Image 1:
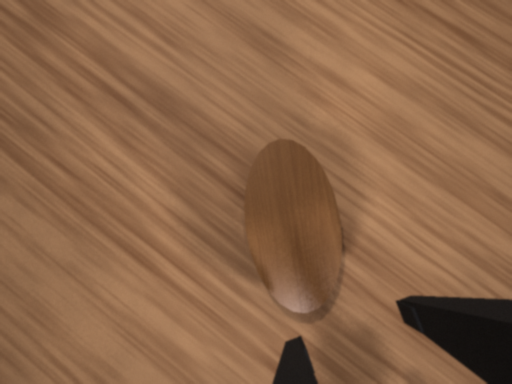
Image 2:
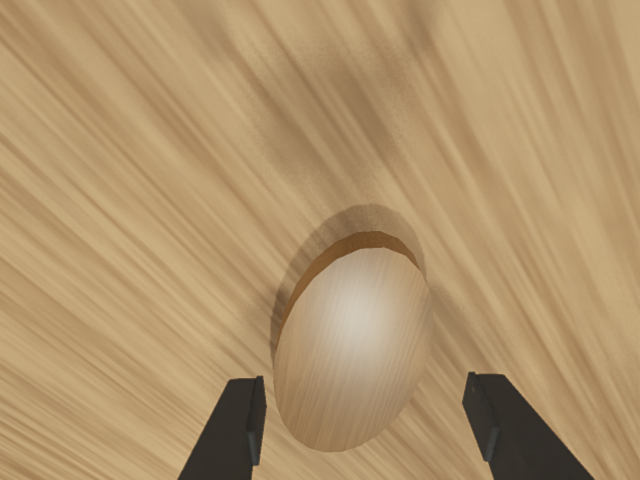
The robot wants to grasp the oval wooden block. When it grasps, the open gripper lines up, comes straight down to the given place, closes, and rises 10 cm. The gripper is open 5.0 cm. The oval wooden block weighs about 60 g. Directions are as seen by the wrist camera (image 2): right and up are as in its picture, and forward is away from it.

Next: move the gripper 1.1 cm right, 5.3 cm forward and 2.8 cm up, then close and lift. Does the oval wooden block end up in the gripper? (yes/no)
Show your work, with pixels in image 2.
Open fingertips: [311, 266] and [441, 263]
Their height above the table: 1.9 cm
Way in: clear.
Between the pads: nothing. They close 0.4 cm short of it.
Answer: no
